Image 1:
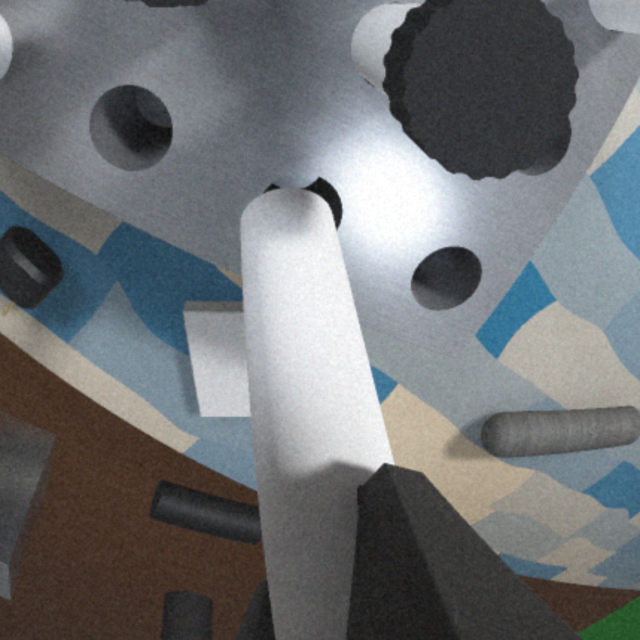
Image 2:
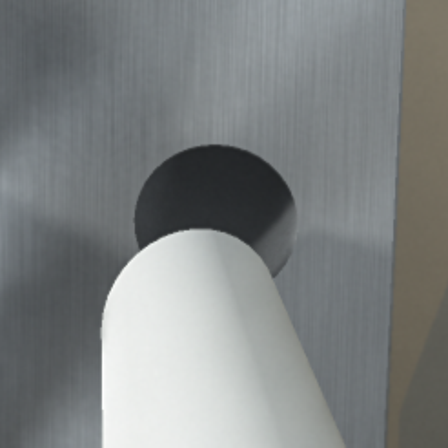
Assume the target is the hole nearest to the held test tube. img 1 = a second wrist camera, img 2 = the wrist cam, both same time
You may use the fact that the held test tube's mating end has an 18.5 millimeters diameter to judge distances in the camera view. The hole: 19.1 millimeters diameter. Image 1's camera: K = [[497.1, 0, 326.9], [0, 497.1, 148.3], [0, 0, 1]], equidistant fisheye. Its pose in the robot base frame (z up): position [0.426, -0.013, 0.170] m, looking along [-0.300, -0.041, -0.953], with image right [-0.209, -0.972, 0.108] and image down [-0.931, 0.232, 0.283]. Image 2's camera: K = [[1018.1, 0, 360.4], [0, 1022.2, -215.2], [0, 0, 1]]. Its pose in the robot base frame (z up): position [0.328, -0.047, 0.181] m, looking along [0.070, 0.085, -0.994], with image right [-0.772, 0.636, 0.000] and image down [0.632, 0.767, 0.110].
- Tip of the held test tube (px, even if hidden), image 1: (286, 220)
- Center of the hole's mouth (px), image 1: (300, 213)
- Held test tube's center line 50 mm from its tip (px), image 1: (323, 463)
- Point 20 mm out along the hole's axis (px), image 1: (306, 256)
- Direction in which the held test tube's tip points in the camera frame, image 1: [-0.15, -0.56, 0.81]
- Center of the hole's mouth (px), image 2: (216, 223)
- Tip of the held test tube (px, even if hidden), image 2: (190, 316)
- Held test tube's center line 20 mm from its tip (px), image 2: (211, 412)
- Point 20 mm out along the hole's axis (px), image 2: (186, 334)
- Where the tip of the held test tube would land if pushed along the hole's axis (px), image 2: (205, 259)
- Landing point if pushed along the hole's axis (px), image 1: (284, 200)

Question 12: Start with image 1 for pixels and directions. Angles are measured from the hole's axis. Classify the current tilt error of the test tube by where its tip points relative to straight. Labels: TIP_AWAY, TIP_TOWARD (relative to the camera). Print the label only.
TIP_TOWARD

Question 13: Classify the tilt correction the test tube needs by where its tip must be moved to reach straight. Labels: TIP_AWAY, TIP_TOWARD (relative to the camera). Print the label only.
TIP_AWAY

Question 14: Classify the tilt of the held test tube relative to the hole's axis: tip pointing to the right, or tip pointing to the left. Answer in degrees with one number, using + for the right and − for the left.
-2

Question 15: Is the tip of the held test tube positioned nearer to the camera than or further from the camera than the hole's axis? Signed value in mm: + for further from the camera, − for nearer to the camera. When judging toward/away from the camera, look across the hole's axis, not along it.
-3.4

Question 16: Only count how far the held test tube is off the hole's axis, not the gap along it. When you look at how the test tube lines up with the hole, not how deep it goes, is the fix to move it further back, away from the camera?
Yes
